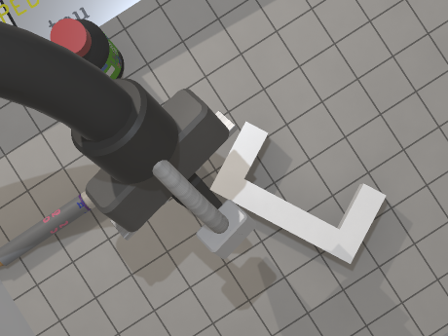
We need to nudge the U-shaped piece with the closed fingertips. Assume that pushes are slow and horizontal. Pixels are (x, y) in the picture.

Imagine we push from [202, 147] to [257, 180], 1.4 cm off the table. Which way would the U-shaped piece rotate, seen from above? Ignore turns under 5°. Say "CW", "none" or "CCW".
none
